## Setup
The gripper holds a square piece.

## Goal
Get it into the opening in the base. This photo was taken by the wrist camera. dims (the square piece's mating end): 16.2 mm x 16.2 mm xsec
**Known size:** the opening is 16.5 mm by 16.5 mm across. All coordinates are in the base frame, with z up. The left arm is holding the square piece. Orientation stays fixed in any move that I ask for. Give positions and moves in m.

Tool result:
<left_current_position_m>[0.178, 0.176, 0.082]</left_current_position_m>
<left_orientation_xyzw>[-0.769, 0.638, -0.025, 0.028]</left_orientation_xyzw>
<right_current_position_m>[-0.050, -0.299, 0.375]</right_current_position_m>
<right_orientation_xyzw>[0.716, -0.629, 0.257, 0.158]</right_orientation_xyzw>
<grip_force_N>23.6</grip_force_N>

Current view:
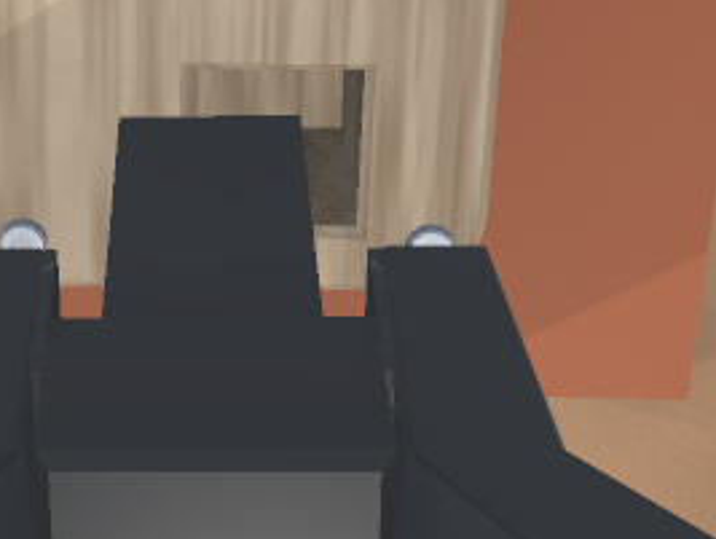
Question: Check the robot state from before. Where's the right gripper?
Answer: [-0.050, -0.299, 0.375]
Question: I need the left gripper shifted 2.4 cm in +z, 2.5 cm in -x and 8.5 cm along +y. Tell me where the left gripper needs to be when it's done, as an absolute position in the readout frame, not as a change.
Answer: [0.153, 0.261, 0.106]
